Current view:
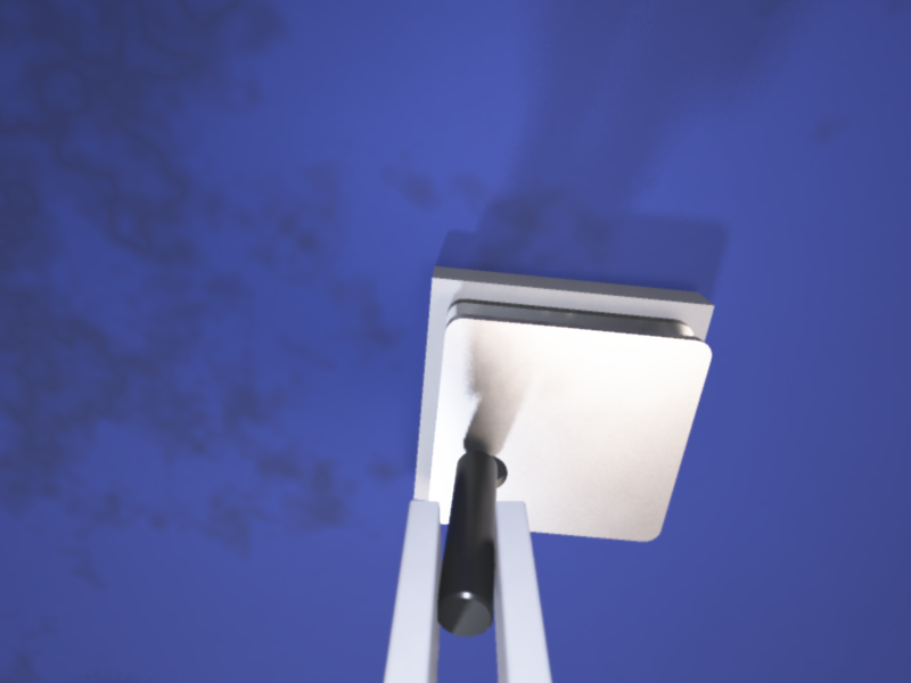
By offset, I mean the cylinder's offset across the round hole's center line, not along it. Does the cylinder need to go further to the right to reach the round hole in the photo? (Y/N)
Y

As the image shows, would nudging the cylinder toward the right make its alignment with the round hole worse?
No

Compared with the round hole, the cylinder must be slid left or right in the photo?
Right

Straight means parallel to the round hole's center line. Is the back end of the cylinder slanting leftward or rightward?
It slants leftward.

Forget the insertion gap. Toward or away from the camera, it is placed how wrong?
Too much toward the camera

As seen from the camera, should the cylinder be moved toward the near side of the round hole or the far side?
far

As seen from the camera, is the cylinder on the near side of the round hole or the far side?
near
